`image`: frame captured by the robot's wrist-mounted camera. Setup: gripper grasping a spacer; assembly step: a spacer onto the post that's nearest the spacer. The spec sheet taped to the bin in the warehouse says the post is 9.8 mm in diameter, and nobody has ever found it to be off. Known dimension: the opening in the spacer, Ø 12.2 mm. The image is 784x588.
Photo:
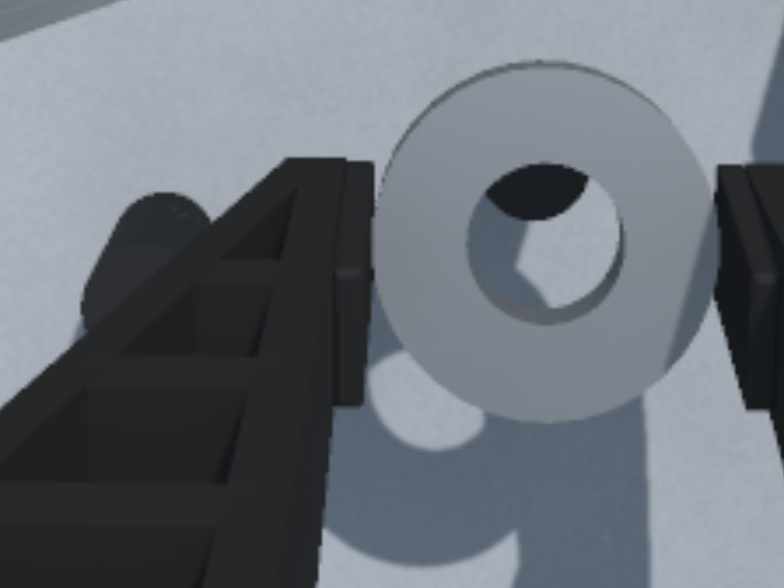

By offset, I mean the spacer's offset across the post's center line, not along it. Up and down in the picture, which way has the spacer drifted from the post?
Down
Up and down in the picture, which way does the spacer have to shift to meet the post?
Up
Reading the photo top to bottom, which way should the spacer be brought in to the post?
Toward the top
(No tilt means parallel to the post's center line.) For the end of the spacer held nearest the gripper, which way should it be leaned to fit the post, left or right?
right
